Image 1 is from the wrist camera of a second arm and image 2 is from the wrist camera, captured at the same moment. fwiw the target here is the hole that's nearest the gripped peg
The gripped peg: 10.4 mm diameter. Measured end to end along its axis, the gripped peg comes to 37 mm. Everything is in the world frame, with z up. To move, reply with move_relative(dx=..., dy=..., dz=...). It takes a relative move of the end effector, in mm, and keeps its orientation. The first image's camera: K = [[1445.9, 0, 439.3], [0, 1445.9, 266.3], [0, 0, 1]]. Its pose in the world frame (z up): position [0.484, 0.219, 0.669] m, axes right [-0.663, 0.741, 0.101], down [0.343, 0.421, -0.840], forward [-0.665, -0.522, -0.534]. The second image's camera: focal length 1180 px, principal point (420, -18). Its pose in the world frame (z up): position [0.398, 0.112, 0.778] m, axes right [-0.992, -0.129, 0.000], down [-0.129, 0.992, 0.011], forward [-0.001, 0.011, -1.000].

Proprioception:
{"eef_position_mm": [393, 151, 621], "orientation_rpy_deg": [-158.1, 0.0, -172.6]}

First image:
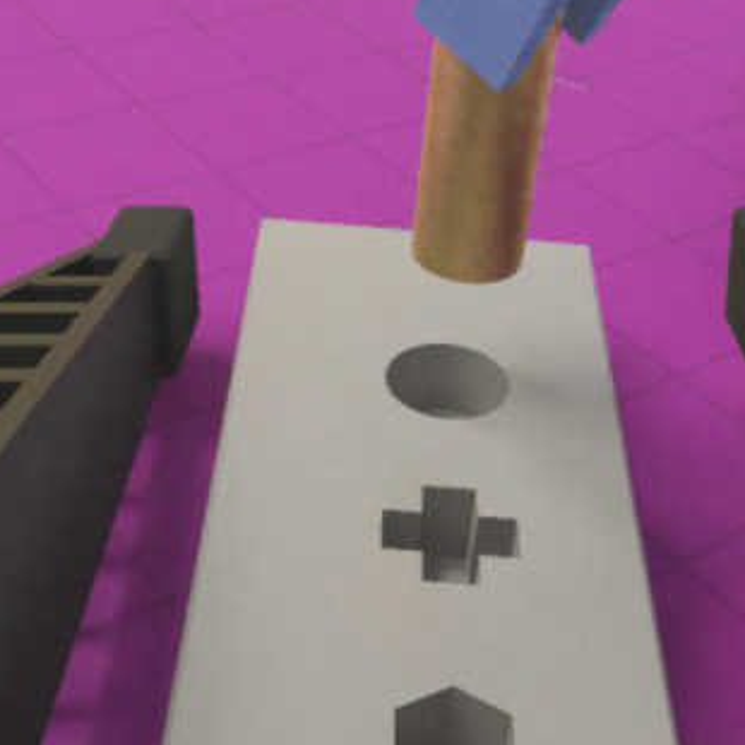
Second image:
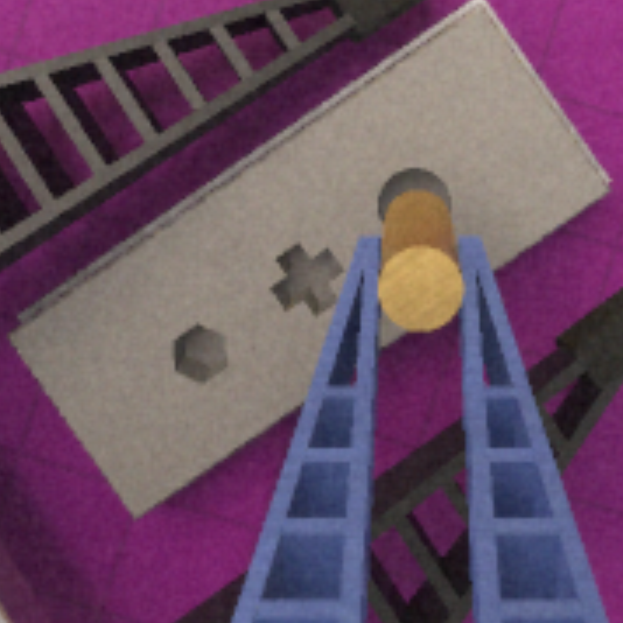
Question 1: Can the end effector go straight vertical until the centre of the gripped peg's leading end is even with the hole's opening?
move_relative(dx=0, dy=0, dz=-14)
